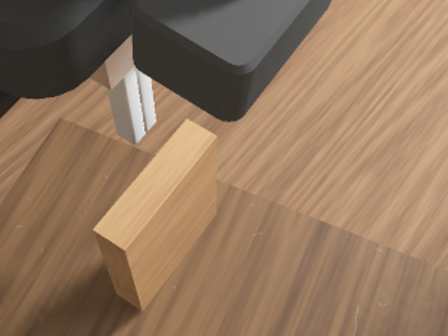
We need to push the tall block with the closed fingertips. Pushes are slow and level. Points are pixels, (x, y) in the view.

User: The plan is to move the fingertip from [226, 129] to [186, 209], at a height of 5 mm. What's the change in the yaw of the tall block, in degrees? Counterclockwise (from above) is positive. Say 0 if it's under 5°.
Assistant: 0
